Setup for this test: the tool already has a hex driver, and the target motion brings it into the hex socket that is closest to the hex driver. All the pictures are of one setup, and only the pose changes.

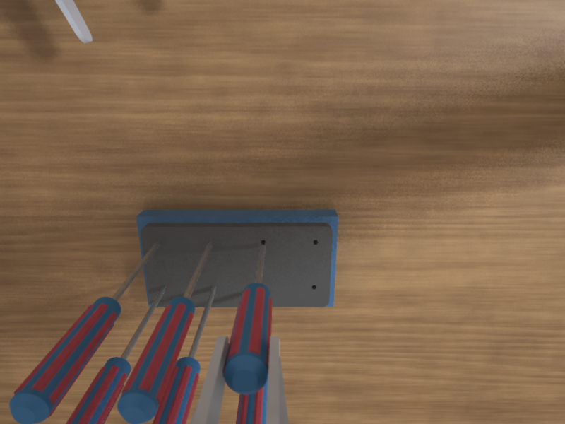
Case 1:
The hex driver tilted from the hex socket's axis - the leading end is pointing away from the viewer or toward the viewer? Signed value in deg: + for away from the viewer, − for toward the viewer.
9
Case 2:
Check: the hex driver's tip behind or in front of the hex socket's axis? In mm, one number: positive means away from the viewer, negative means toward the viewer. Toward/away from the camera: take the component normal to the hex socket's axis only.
1
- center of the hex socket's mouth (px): (263, 242)
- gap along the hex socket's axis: 5 mm

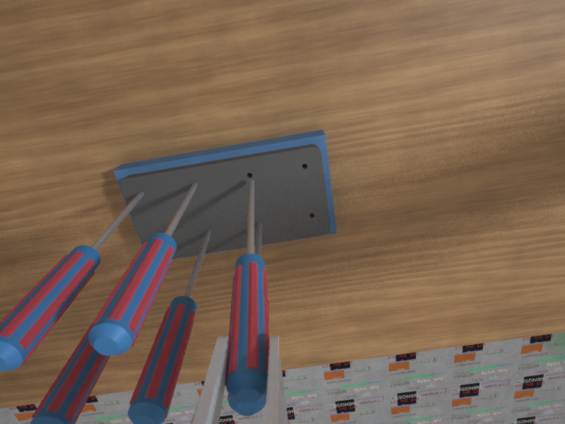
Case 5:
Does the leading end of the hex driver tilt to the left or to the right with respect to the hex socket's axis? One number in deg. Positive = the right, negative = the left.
-4
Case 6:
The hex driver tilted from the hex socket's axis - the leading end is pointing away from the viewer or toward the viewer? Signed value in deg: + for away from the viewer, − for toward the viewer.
-6
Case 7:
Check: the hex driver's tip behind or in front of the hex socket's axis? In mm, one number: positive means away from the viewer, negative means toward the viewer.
2
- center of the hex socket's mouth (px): (249, 175)
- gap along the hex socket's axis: 6 mm

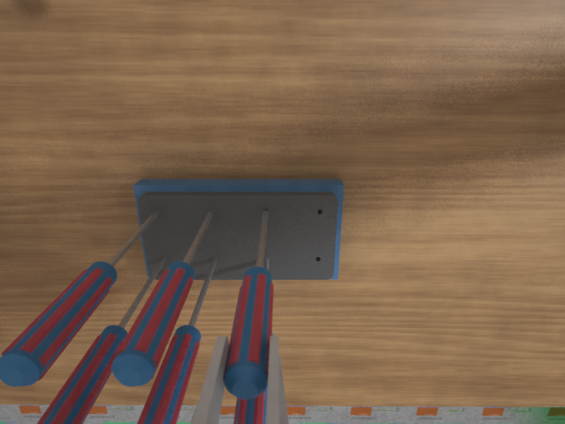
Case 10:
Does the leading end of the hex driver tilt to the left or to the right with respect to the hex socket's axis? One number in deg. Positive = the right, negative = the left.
0
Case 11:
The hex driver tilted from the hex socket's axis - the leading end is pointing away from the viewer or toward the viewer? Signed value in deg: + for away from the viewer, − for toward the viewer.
0
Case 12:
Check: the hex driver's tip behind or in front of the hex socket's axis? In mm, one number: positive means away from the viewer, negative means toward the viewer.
0
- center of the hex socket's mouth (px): (265, 211)
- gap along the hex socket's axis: 1 mm
